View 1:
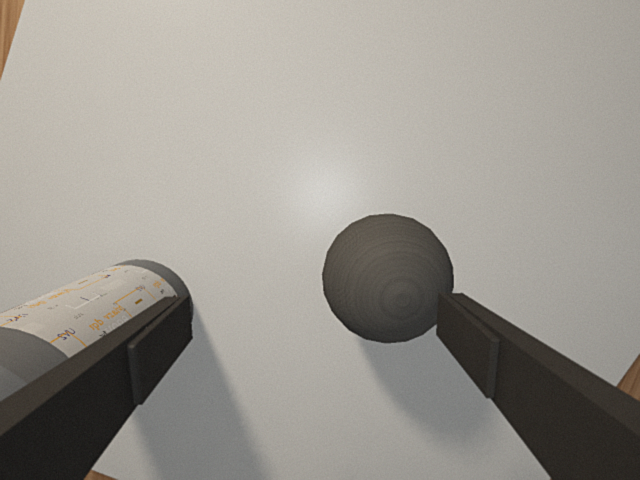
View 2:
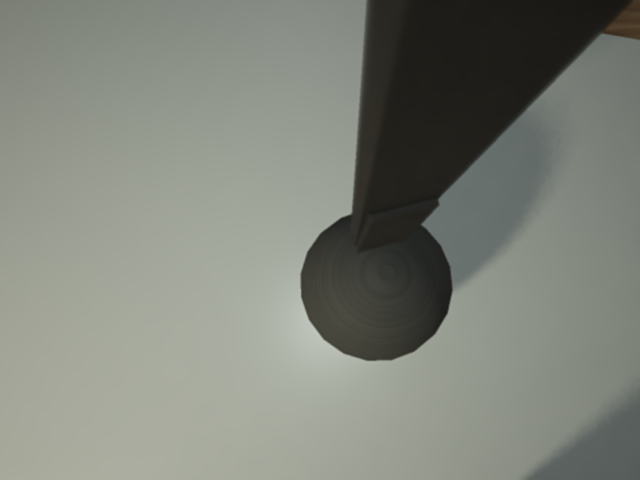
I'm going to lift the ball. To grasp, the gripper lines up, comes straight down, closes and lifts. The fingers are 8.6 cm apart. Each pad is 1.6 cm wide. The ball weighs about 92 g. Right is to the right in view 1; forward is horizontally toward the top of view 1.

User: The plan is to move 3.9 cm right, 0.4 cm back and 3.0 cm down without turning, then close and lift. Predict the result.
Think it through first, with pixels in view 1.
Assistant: Open fingertips: (305, 297) and (497, 295)
Their height above the table: 5.9 cm
Way in: clear.
The fingers overlap it by 0.7 cm from their tips.
They meet a corner or a slope.
That's too steep for friction to hold.
Answer: It slips out of the fingers as they lift.

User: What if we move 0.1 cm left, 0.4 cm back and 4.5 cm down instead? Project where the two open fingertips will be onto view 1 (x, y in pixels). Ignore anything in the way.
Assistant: (223, 285) and (399, 283)

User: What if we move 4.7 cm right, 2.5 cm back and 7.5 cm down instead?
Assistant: (321, 303) and (466, 301)

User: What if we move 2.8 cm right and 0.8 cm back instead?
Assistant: (272, 336) and (512, 333)

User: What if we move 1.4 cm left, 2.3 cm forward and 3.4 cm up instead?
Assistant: (71, 286) and (436, 281)
